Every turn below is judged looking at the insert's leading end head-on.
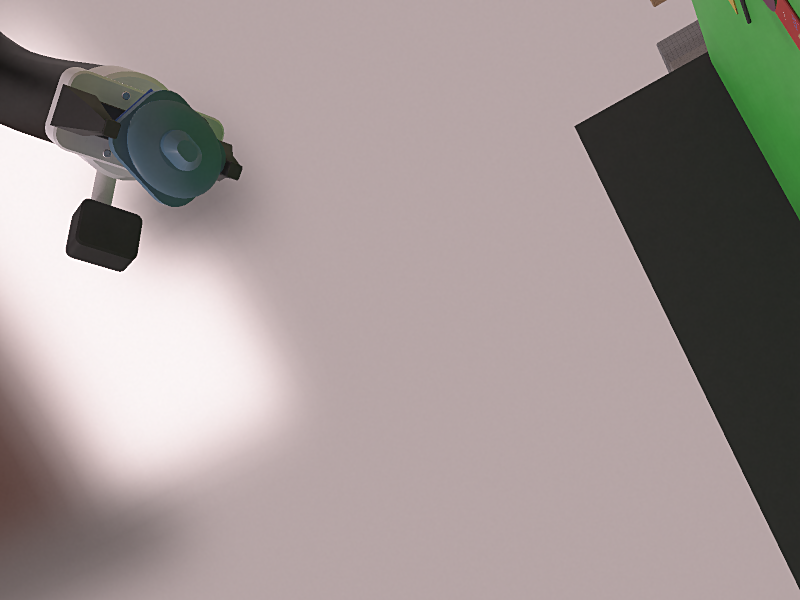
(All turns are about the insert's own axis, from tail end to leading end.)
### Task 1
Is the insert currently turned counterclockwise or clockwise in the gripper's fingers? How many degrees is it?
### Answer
30° clockwise
